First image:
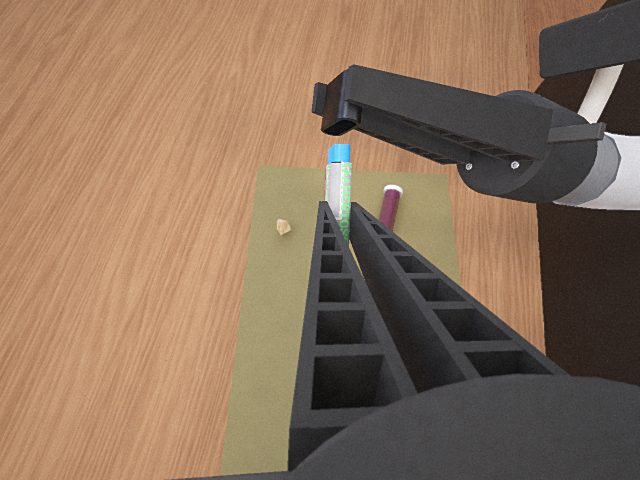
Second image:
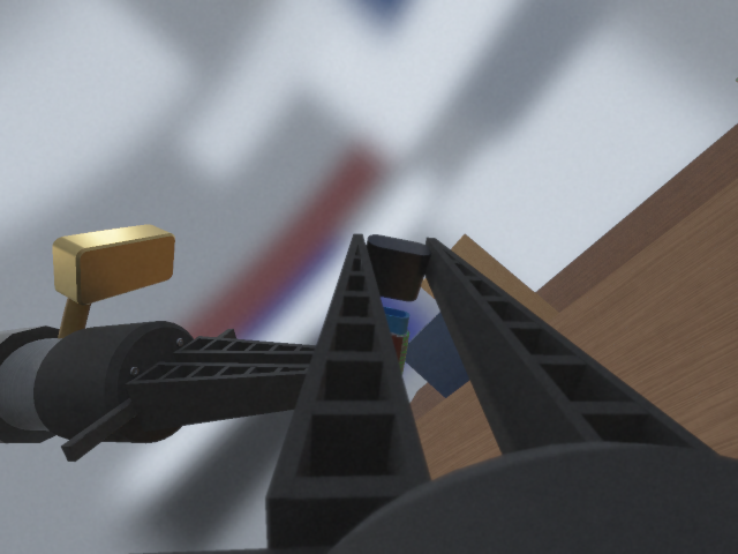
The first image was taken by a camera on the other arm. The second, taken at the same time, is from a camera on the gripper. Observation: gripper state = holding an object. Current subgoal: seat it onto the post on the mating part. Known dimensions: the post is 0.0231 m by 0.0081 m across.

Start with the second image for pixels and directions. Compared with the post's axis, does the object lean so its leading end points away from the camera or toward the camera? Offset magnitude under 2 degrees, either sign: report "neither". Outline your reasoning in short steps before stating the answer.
Leading end at (387, 291)
20 mm back along its center line: (398, 251)
If it were straight, that would be at (393, 247)
The difference has a component of 1.9 px toward the camera
At about 0.64 px/mm, that's 1.9 / 0.64 = 3.0 mm
Its back end leans asin(3.0 / 20) = 9° that way, so its leading end points away from the camera
So: Away
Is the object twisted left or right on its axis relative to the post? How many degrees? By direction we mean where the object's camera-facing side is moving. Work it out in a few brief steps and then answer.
Across its leading end, its midline runs from (357, 285) to (416, 296)
Matched to the post, that would run from (358, 281) to (416, 301)
So it's rolled about 17° right
So: Right, 17 degrees
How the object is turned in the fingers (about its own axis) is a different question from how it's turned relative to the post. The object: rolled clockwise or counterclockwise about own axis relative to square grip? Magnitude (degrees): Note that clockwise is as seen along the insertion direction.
Clockwise, 5 degrees
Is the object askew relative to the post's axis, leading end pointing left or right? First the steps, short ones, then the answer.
Leading end at (387, 291)
20 mm back along its center line: (398, 251)
If it were straight, that would be at (393, 247)
The difference has a component of 5.2 px right
At about 2.37 px/mm, that's 5.2 / 2.37 = 2.2 mm
Its back end leans asin(2.2 / 20) = 6° that way, so its leading end points left
So: Left
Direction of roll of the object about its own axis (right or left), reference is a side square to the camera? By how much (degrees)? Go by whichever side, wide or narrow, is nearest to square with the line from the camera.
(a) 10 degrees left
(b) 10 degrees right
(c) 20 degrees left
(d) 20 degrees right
b
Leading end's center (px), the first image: (339, 127)
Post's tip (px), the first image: (339, 147)
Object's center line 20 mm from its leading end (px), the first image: (345, 88)
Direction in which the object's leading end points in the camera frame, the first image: [-0.14, 0.99, -0.03]
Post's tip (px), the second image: (384, 310)
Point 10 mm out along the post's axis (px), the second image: (387, 289)
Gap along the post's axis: 9.4 mm
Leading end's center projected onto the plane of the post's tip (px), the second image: (384, 310)
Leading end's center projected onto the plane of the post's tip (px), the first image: (338, 147)
